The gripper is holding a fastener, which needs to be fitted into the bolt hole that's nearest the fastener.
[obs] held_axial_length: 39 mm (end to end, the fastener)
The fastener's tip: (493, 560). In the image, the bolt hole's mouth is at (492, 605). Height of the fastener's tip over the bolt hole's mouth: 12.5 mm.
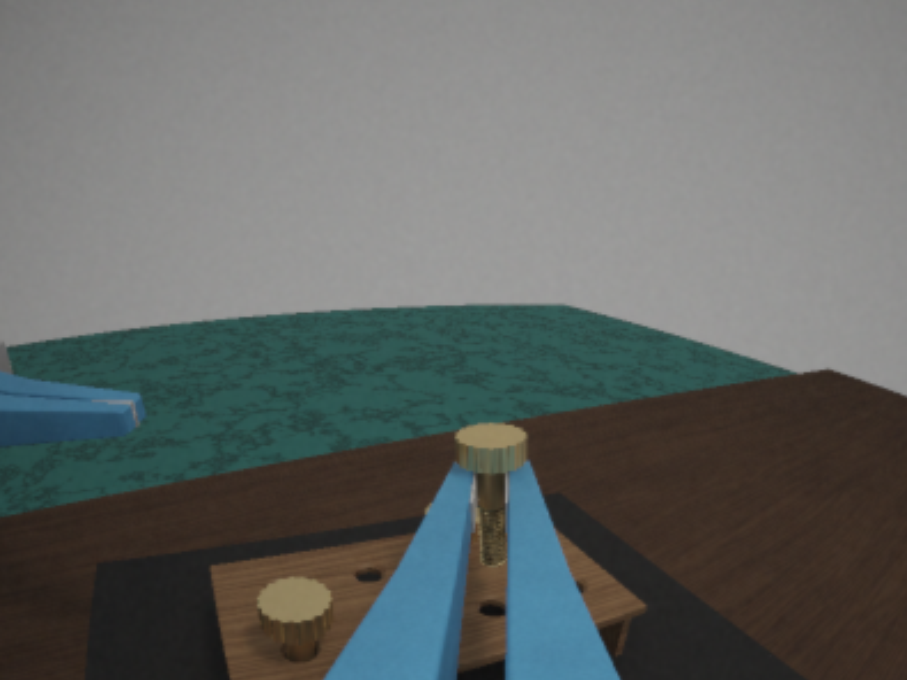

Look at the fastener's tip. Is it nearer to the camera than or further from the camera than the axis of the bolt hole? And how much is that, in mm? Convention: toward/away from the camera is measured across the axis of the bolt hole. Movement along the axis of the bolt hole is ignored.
Further, 6 mm
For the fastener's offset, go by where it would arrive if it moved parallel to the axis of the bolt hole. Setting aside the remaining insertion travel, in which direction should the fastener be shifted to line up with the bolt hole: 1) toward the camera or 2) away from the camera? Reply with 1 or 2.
1
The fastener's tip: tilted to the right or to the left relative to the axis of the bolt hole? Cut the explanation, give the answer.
Right
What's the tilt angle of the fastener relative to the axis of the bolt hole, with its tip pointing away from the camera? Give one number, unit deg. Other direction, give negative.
0
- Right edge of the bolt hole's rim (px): (507, 607)
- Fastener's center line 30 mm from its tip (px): (491, 466)
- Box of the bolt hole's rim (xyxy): [478, 596, 507, 614]
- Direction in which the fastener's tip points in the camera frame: [0.00, 0.93, 0.38]
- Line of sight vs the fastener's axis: 57°
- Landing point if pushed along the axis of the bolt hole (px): (489, 594)
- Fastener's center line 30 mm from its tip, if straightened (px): (502, 467)
